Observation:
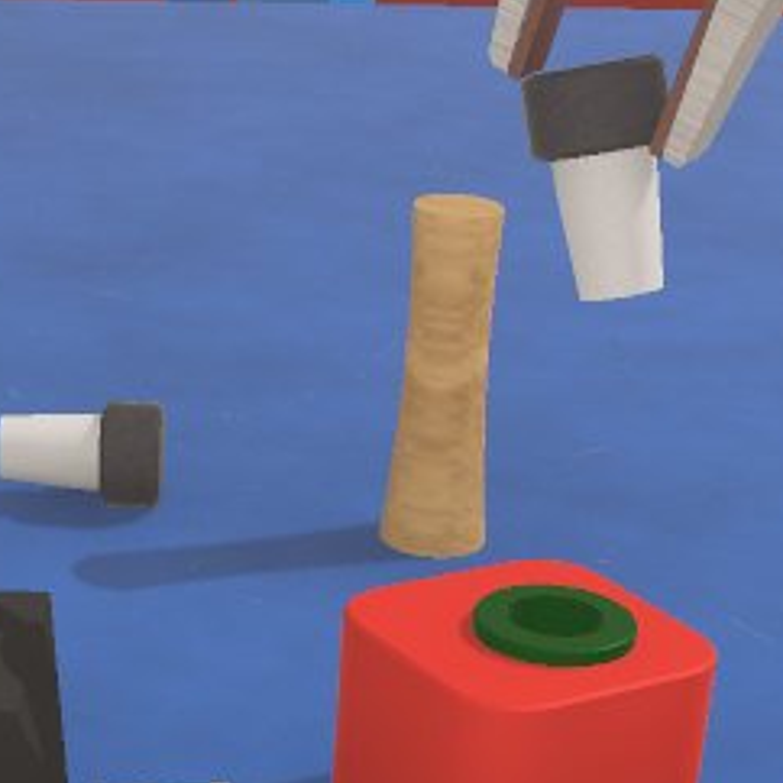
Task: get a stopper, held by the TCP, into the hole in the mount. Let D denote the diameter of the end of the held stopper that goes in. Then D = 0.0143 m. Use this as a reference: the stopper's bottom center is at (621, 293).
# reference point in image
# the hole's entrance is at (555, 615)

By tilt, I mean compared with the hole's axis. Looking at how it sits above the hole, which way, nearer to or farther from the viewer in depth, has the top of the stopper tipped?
Away from the viewer

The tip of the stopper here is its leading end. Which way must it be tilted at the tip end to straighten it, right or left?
left

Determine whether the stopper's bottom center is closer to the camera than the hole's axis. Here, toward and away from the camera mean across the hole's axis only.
No

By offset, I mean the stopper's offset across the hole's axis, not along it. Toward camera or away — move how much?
11.0 mm toward the camera.

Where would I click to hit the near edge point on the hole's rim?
(552, 636)

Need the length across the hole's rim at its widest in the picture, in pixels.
101 px

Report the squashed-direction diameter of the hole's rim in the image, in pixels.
40 px

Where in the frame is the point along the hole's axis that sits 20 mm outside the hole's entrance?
(569, 487)

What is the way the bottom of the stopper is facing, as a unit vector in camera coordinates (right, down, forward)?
[0.17, 0.93, 0.32]

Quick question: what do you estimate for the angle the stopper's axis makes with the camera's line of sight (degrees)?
85 deg

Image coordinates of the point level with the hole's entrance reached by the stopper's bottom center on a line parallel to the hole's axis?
(586, 590)
